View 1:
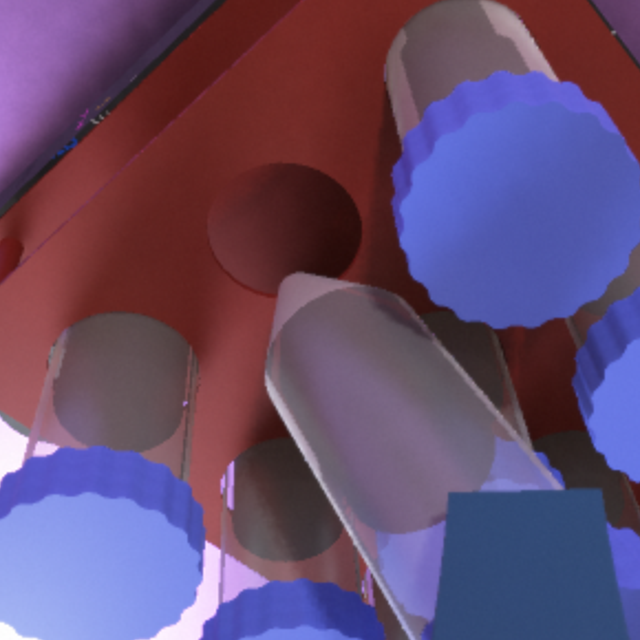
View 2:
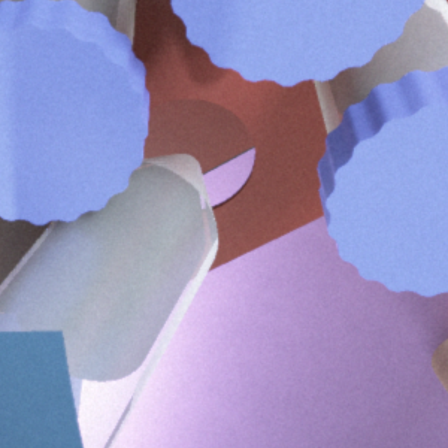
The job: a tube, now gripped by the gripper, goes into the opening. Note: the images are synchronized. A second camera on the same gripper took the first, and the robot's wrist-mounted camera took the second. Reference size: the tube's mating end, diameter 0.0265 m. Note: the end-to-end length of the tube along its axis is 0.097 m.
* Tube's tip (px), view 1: (297, 289)

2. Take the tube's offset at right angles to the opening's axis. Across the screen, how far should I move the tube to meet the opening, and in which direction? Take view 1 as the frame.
1.5 mm to the left
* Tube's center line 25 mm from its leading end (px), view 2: (141, 231)
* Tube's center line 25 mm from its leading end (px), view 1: (349, 363)
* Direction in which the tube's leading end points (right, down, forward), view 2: [0.45, -0.50, 0.74]
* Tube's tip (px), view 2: (184, 168)
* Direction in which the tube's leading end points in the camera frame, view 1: [-0.47, -0.53, 0.70]

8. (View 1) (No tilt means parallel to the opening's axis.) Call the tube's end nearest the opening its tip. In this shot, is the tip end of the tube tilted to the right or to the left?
It's tilted to the left.
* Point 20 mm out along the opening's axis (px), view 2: (187, 211)
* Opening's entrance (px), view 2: (186, 158)
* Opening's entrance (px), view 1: (285, 233)
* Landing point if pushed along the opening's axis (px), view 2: (183, 138)
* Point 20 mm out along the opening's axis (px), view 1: (287, 289)
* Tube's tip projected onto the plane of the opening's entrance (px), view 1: (295, 255)
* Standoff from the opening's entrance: 12.2 mm

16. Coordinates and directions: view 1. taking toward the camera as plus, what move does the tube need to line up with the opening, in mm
+4.5 mm

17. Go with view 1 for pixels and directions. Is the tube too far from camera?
Yes

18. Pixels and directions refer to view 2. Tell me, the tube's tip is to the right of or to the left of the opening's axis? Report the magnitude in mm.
0.6 mm left
